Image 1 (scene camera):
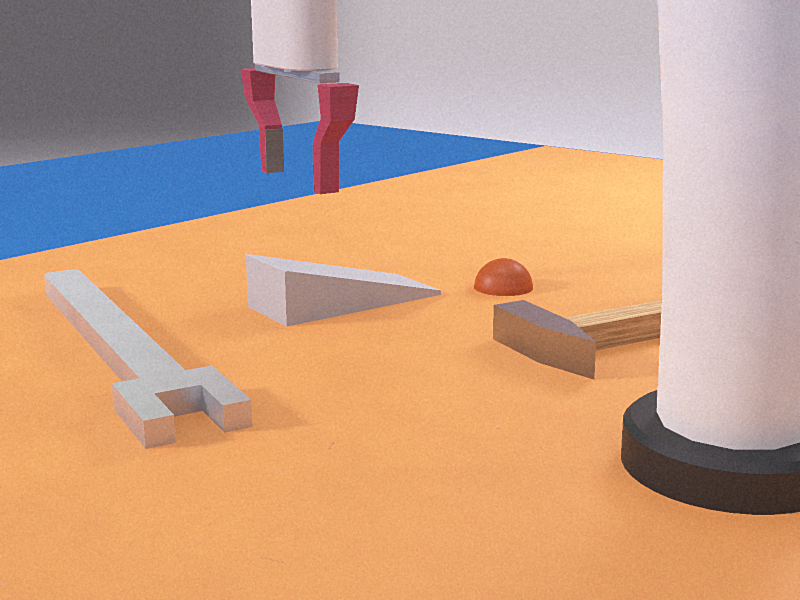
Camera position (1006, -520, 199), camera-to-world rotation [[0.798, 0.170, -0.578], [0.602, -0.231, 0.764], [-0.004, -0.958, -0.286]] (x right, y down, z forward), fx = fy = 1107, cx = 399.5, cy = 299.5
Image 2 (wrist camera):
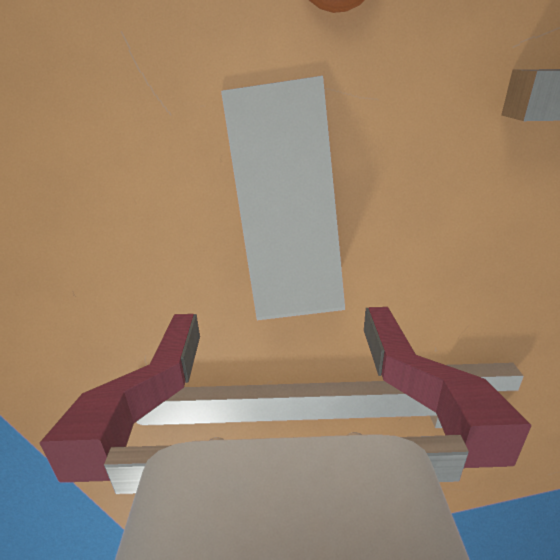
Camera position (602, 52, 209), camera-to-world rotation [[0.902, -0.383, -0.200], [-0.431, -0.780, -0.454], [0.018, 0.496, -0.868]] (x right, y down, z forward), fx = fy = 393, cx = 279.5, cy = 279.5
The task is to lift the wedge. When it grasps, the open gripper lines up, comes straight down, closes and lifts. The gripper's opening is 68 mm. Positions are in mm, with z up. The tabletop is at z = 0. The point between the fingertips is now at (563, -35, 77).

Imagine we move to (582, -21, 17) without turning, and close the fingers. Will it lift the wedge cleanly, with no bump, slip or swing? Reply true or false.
true

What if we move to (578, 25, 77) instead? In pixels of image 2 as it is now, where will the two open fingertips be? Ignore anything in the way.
(141, 179) and (345, 172)

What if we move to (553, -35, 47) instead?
(189, 295) and (330, 290)

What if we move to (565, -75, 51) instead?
(251, 350) and (383, 346)
